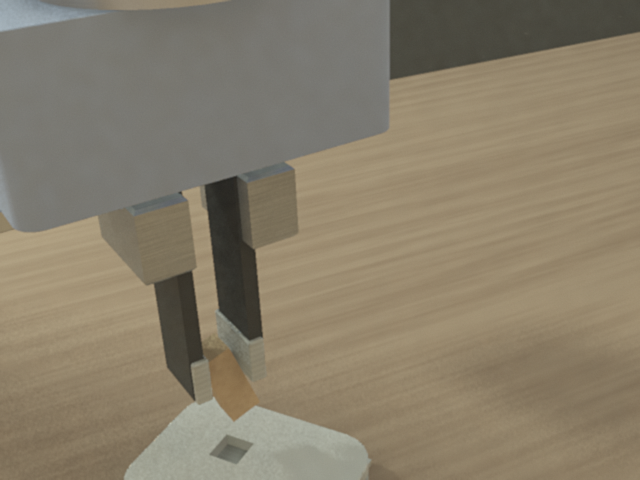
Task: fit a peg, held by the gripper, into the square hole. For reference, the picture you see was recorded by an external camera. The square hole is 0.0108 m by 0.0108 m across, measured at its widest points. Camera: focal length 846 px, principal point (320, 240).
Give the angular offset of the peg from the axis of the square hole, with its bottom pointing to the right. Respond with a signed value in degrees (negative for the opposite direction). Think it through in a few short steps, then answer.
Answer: Bottom at (239, 403)
20 mm back along its center line: (214, 362)
If it were straight, that would be at (234, 353)
The difference has a component of 20.4 px to the left
At about 3.25 px/mm, that's 20.4 / 3.25 = 6.3 mm
Its upper end leans asin(6.3 / 20) = 18° that way, so its bottom points to the right
=> 18
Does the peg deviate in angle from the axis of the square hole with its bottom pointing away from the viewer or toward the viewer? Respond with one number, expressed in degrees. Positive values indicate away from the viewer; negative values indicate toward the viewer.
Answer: 5
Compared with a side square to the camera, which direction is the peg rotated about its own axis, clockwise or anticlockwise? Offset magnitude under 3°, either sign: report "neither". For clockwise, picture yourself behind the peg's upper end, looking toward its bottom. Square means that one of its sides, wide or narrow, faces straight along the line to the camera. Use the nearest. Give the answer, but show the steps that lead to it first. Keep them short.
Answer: Across its bottom, its midline runs from (226, 413) to (252, 393)
Square to the camera, that would run from (225, 412) to (253, 395)
So it's rolled about 8° anticlockwise
=> Anticlockwise
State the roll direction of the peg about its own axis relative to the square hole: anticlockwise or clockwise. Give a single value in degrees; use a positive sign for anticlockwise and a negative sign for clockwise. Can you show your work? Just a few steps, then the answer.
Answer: Across its bottom, its midline runs from (226, 413) to (252, 393)
Matched to the square hole, that would run from (231, 416) to (247, 391)
So it's rolled about 30° clockwise
=> -30
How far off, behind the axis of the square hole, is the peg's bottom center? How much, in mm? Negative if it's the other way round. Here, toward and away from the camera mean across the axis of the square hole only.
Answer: 2.3
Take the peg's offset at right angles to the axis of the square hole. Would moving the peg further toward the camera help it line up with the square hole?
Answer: Yes
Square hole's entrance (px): (231, 449)
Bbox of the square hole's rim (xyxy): [208, 434, 254, 464]
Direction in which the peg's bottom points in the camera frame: [0.33, 0.75, 0.57]
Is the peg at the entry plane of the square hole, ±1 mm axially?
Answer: No
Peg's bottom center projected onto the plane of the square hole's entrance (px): (243, 442)
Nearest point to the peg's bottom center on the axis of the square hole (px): (226, 410)
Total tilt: 19°
